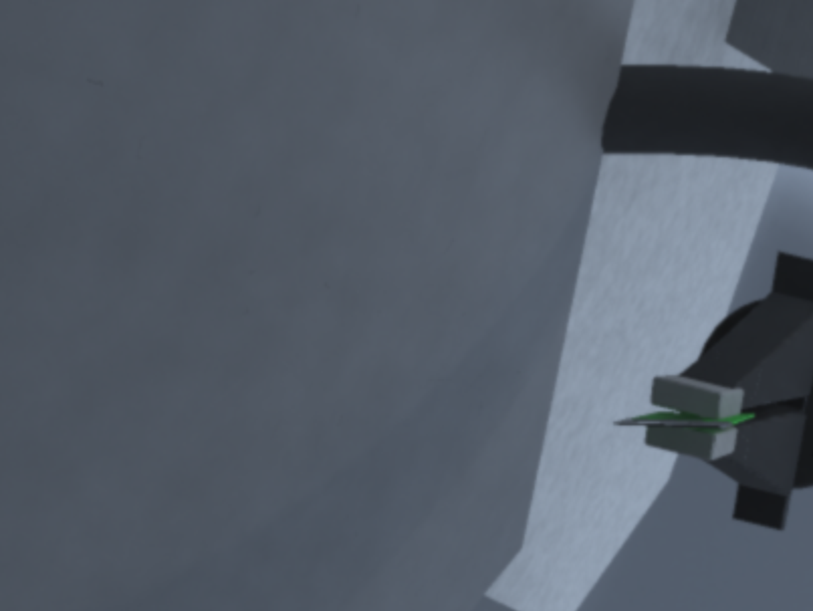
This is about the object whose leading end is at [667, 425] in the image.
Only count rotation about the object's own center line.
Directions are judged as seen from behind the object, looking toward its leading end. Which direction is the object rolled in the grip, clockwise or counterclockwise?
Clockwise
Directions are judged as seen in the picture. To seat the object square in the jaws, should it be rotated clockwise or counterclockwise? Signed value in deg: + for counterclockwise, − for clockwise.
-11
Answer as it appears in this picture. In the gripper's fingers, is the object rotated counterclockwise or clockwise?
Counterclockwise
